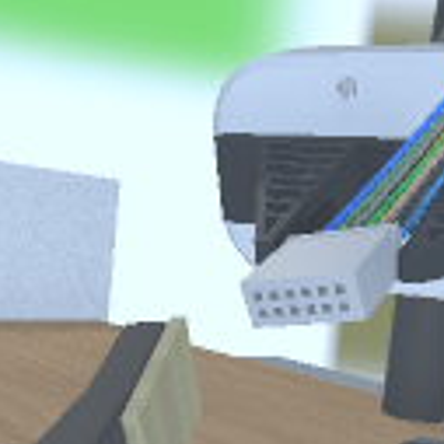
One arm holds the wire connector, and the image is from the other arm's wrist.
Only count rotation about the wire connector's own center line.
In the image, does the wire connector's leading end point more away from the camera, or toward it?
Toward

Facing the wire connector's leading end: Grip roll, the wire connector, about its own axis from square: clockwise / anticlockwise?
Anticlockwise

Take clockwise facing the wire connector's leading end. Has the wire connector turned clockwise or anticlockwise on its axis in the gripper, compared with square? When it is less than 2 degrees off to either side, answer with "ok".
Anticlockwise
